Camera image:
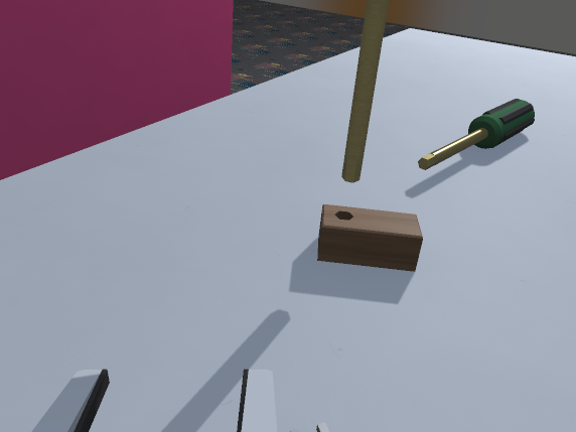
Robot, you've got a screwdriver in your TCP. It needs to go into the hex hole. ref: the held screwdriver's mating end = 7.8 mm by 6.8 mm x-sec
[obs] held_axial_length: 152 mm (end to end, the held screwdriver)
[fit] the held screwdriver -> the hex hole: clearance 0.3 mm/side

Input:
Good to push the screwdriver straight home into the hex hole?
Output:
Not yet. Roll the screwdriver 12° anticlockwise, as seen from its top. Then push it straight in.
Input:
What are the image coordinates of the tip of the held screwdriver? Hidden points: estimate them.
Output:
(350, 179)
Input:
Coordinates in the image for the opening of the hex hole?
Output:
(344, 215)
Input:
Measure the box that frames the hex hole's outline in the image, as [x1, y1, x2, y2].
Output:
[335, 211, 353, 220]
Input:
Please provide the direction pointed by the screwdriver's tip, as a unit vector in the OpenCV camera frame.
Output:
[-0.08, 0.88, 0.46]
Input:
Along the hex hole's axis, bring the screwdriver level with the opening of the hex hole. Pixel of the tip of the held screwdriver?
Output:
(344, 215)
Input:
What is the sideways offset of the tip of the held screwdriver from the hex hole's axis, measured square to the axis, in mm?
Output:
0 mm
